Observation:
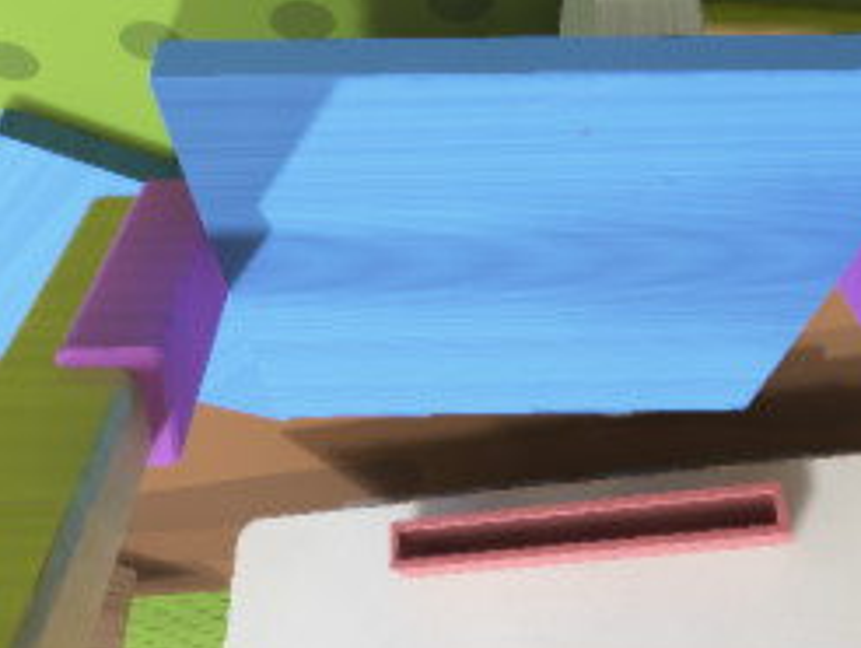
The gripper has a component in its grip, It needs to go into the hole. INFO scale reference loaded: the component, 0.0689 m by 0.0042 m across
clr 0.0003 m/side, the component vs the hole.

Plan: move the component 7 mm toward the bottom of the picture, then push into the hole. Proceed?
No. Tilt the component's rear end 18° left, pivoting on its leading end. Then make that move, and slide it straight in.
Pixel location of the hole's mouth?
(578, 527)
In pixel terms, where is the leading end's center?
(510, 398)
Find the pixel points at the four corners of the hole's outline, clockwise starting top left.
(398, 530), (772, 492), (779, 523), (397, 558)
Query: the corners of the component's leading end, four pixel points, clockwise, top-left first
(280, 388), (737, 380), (744, 409), (277, 417)
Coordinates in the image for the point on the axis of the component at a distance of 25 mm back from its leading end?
(522, 330)
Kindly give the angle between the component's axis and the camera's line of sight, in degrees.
19
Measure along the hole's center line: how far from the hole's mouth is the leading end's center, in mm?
48 mm
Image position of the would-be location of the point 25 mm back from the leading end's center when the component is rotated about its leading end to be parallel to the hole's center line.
(461, 335)
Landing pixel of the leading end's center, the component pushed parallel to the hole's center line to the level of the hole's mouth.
(576, 483)
